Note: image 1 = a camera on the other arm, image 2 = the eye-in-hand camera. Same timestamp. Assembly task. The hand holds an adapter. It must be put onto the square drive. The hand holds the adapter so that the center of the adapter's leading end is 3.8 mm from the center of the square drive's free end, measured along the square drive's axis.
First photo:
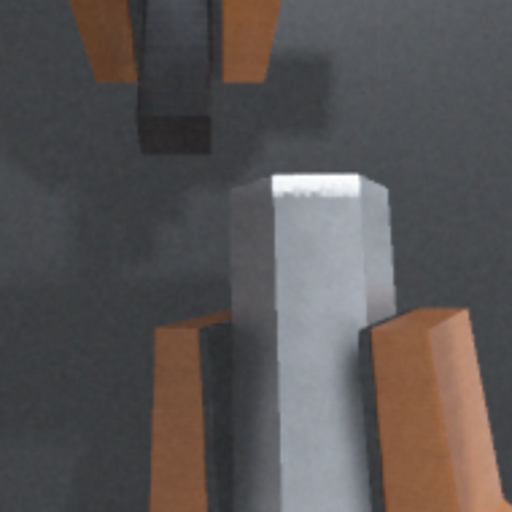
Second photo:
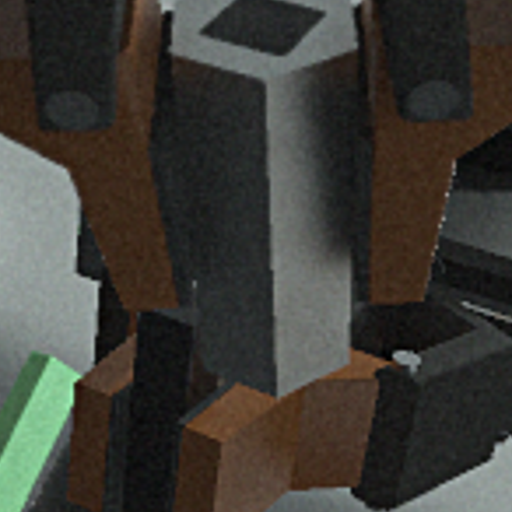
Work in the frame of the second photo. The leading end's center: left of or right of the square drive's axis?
Right

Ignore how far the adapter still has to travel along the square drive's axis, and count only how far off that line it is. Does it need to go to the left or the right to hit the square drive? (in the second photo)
left

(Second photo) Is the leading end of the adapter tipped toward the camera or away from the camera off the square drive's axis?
Away

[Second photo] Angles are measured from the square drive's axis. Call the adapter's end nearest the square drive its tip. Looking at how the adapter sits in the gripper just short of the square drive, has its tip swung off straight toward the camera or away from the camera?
Its tip has swung 17° away from the camera.

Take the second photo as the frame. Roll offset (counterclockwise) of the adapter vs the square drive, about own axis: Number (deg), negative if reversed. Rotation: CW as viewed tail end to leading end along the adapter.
0

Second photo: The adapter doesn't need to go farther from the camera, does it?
Yes, it does.

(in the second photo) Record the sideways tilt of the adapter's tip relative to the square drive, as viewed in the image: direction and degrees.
Right, 8°

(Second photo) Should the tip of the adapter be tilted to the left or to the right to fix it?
The tip should be tilted to the left.

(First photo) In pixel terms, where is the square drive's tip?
(174, 136)

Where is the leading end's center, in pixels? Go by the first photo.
(308, 187)

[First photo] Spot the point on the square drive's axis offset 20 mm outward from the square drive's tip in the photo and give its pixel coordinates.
(169, 281)

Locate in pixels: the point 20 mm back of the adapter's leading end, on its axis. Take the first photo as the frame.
(314, 344)

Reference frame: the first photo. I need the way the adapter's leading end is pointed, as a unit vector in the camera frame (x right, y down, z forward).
[-0.01, -0.95, 0.30]

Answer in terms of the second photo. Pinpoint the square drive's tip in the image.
(183, 302)

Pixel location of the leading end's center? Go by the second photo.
(275, 338)

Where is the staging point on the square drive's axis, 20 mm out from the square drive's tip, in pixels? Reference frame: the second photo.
(197, 170)

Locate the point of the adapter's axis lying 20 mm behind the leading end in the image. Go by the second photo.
(270, 219)

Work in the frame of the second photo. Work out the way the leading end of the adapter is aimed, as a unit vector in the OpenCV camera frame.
[0.00, 0.73, 0.68]

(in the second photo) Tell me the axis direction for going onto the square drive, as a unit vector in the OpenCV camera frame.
[-0.14, 0.89, 0.44]

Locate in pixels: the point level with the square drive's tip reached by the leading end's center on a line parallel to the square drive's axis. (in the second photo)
(271, 363)

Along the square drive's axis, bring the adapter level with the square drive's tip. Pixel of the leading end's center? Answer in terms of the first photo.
(306, 162)

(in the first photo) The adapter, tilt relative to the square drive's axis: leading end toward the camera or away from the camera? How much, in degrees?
19 deg toward

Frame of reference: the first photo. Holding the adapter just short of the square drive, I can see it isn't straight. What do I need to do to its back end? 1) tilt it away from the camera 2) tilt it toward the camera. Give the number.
2

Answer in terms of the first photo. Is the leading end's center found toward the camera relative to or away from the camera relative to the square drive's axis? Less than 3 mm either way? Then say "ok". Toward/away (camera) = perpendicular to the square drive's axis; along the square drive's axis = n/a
Away

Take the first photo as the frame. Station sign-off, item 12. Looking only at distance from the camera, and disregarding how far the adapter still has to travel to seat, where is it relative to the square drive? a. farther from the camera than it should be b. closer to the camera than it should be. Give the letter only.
a
